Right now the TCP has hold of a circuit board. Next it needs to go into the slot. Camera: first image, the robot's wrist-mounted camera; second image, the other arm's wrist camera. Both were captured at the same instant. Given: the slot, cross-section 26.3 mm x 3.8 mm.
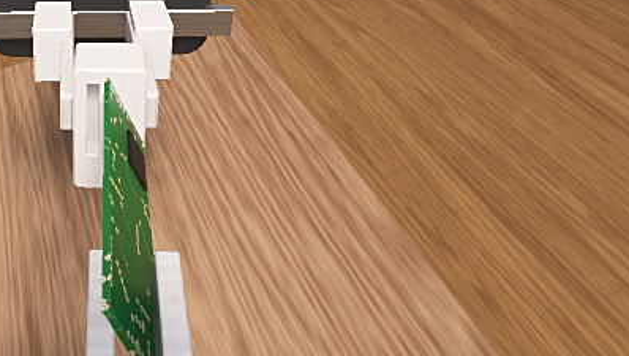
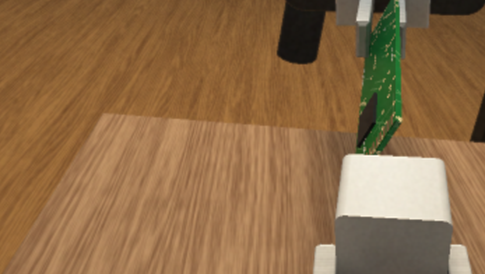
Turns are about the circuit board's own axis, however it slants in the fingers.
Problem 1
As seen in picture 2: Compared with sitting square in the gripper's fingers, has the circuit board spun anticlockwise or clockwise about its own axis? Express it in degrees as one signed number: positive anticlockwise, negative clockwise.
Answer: -25
